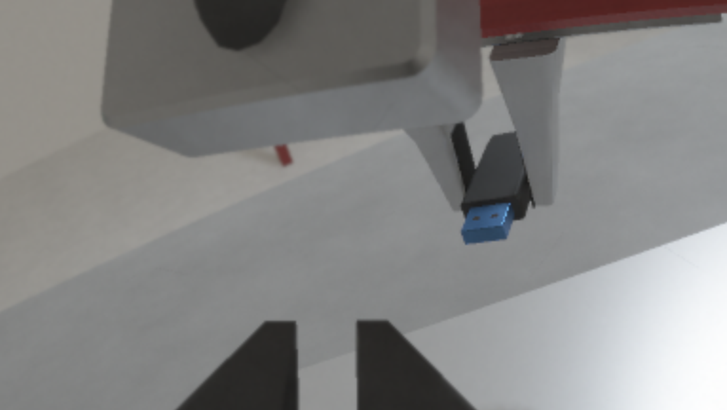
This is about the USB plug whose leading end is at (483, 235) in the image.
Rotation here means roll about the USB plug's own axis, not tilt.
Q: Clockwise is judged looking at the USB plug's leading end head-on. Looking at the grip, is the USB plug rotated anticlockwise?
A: Yes
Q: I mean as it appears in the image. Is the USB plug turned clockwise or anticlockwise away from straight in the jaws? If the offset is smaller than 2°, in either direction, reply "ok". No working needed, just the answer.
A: Anticlockwise
